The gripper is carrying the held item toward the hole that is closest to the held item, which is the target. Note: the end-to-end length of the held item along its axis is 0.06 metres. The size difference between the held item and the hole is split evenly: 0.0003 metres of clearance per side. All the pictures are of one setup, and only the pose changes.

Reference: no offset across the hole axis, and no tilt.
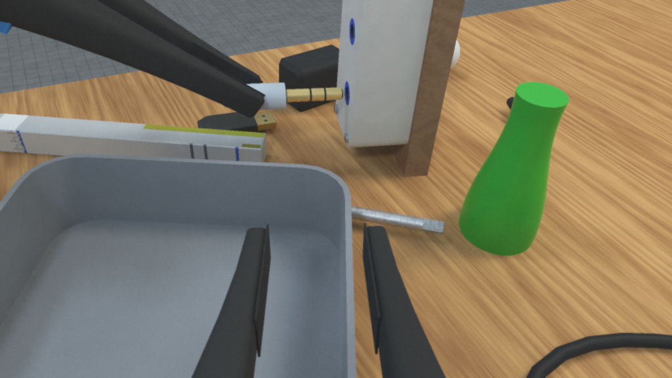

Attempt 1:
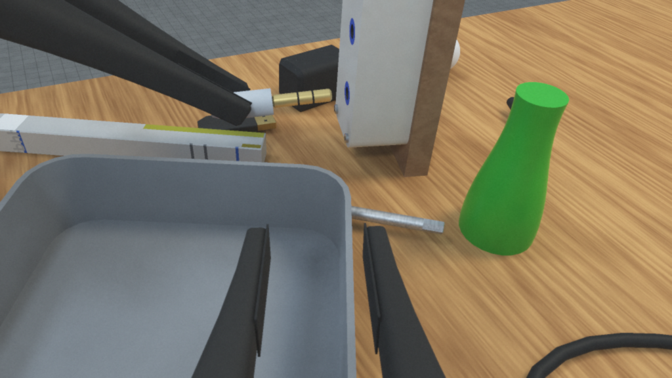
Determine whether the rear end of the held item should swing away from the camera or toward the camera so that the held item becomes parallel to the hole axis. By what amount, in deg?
Toward, 4°

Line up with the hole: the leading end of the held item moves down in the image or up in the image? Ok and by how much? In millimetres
0 mm

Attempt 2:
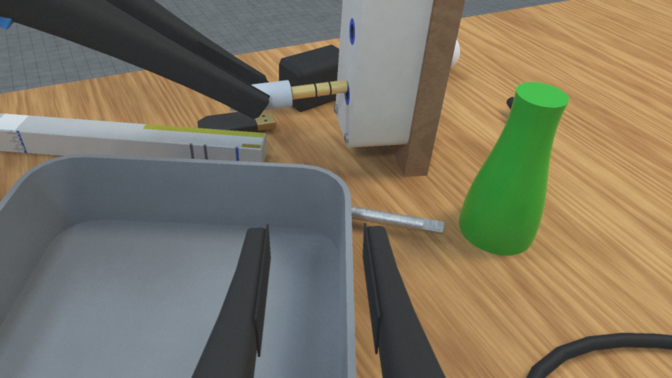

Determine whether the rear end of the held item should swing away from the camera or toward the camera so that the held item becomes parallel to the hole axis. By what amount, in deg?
Away, 2°

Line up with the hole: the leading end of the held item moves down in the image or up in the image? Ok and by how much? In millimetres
Down, 4 mm

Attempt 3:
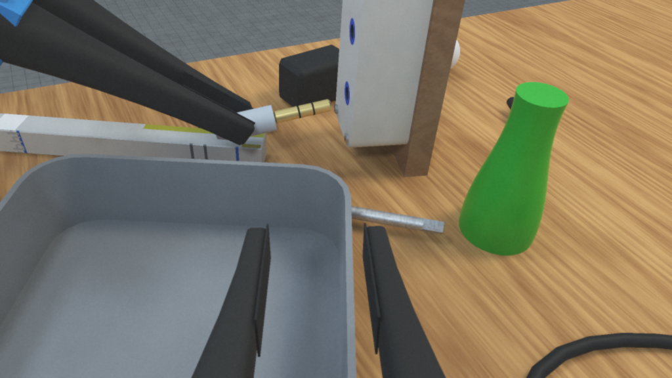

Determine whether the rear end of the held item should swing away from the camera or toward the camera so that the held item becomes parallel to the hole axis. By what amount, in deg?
Toward, 3°

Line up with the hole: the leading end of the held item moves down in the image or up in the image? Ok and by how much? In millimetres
Up, 6 mm
